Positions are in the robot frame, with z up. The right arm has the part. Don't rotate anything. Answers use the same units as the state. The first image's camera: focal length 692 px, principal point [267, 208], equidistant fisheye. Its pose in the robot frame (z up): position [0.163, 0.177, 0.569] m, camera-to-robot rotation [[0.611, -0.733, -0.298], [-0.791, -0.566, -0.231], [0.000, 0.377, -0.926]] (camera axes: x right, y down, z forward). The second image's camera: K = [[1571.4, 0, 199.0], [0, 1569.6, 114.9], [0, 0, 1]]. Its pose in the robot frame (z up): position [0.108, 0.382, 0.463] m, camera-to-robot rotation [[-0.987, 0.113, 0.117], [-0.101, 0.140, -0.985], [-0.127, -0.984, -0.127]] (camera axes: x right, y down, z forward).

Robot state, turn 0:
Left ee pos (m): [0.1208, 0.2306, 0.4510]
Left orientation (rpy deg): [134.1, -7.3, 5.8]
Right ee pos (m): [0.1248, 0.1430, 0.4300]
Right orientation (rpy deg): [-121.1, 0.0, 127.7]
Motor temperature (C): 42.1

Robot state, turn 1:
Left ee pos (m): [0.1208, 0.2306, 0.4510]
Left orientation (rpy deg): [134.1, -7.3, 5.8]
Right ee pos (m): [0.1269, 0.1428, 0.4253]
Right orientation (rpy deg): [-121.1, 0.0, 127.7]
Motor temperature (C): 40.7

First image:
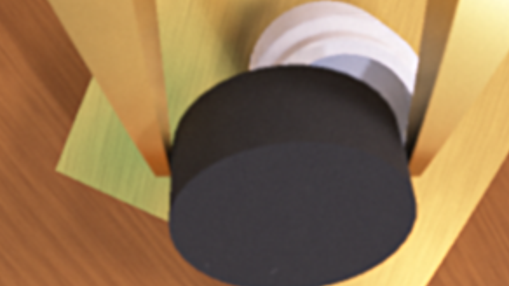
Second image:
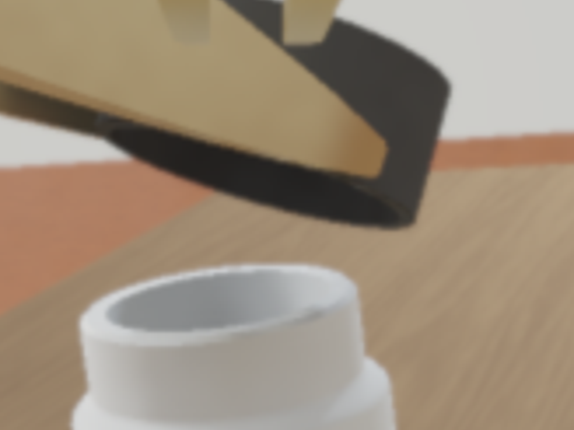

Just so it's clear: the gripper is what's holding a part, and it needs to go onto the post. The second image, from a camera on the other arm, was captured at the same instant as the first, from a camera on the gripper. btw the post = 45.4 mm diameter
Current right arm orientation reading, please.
[-121.1, 0.0, 127.7]
